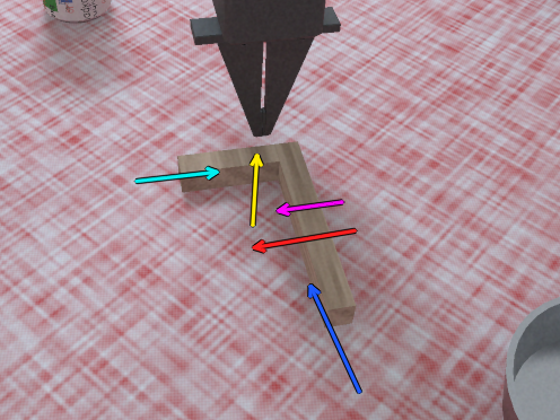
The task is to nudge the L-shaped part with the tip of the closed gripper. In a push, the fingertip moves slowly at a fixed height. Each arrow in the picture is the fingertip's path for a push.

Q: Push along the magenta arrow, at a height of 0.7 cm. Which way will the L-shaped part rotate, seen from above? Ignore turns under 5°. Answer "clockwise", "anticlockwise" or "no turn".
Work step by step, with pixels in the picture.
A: The push goes from (342, 202) to (278, 210).
In the picture, it goes mostly left.
The center of mass is at (282, 207).
The push's line passes through the center of mass.
Pushing left, through the center of mass, slides it with almost no turn.
Answer: no turn
